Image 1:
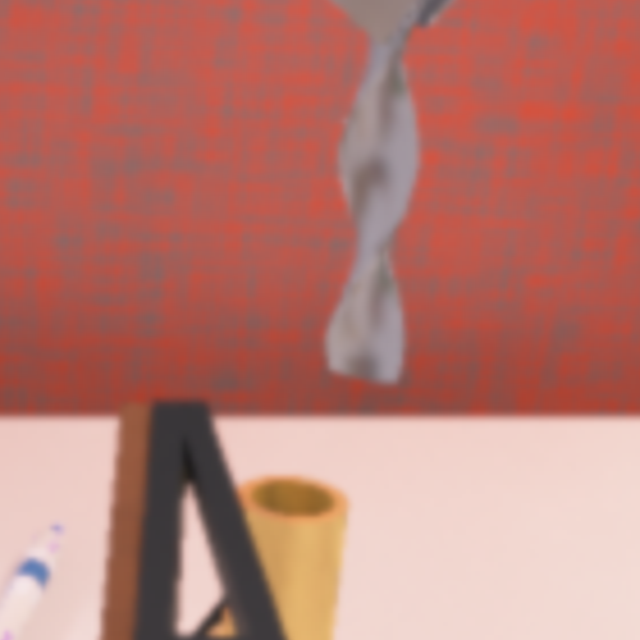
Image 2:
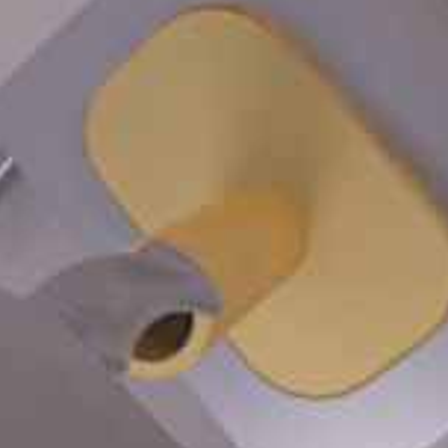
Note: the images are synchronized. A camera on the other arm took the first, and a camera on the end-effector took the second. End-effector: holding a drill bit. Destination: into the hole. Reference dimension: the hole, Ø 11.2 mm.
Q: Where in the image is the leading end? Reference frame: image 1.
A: (363, 373)
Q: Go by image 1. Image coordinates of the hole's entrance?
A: (292, 498)
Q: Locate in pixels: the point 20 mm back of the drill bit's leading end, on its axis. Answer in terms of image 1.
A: (373, 226)
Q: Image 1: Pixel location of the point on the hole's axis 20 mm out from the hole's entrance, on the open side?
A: (308, 355)
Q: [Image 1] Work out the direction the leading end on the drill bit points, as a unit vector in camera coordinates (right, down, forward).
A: [-0.06, 0.93, 0.36]
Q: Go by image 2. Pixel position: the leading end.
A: (181, 277)
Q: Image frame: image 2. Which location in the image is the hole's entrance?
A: (145, 312)
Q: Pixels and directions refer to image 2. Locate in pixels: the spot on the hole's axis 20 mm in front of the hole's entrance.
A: (82, 356)
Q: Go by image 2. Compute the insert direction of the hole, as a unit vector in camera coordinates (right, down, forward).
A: [0.45, -0.03, 0.89]
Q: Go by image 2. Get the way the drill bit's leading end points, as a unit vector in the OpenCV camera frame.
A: [0.49, 0.00, 0.87]
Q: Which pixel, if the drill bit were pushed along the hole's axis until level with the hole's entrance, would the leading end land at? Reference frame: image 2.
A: (221, 251)
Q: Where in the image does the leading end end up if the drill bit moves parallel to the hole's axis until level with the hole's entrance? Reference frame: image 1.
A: (350, 477)
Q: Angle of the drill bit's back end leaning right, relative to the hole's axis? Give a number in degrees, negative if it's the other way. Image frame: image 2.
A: -2
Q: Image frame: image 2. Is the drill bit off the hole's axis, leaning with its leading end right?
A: yes
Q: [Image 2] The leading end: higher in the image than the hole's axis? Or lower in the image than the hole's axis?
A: higher
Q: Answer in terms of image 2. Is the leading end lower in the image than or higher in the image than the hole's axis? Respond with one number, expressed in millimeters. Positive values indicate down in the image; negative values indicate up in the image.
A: -8
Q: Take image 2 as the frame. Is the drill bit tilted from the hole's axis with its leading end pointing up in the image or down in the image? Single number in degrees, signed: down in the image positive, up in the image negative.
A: 1
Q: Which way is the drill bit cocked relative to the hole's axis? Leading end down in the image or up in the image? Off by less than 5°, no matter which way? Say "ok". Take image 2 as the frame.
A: ok
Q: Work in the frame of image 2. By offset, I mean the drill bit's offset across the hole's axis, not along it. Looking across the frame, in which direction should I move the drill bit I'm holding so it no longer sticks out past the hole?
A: To the left.
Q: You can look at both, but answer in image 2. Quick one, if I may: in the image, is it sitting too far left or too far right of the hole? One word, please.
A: right
